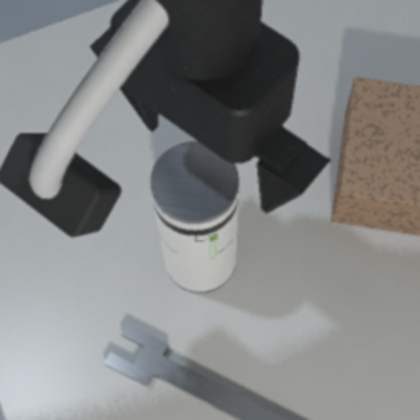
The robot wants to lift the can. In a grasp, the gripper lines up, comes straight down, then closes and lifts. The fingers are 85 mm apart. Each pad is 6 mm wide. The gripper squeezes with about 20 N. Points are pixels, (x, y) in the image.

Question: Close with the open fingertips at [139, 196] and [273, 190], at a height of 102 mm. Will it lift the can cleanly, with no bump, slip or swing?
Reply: Yes.
